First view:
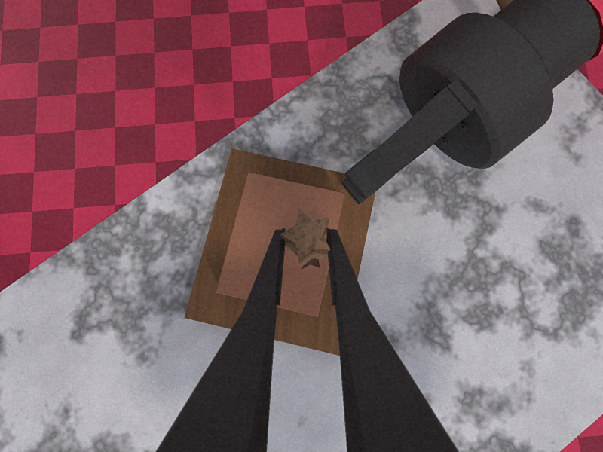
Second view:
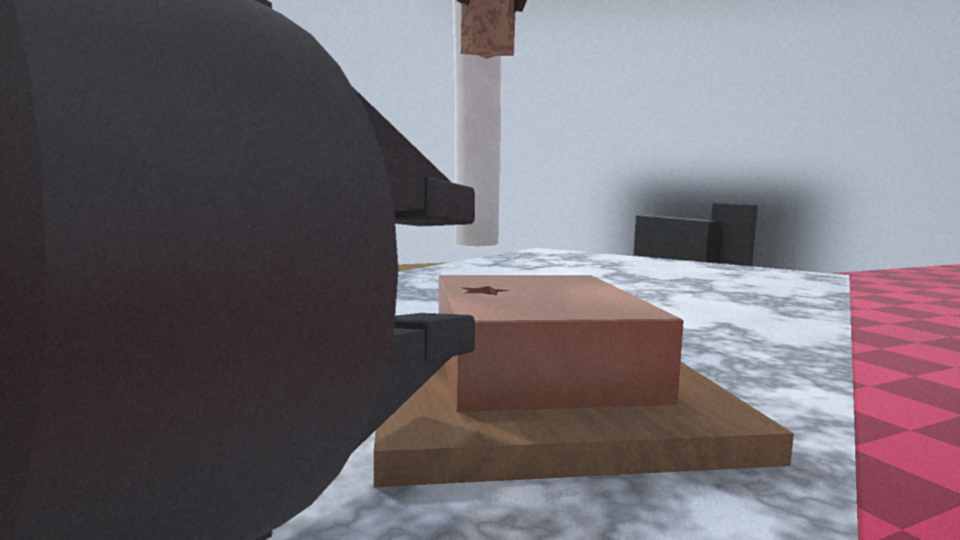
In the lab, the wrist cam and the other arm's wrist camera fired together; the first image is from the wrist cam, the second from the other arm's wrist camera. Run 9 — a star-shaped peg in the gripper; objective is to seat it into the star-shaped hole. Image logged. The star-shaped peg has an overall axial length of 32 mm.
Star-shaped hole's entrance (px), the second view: x=483, y=290
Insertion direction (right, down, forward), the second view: [-0.03, 0.99, 0.15]
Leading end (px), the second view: x=488, y=53
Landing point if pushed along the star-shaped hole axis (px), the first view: x=307, y=264
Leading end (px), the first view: x=307, y=246
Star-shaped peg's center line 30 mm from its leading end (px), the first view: x=307, y=235
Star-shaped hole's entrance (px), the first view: x=309, y=255
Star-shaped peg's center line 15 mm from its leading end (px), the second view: x=489, y=5
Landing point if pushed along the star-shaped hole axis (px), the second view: x=482, y=287
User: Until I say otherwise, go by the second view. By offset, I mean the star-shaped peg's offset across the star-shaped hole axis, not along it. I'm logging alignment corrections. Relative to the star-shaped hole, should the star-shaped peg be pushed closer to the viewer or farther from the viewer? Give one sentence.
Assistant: It should be pushed closer to the viewer.
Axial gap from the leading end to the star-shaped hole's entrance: 79.7 mm
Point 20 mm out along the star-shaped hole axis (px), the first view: x=309, y=251
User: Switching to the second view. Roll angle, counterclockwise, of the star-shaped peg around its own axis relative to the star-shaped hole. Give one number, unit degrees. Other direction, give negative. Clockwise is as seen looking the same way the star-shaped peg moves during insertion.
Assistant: +13
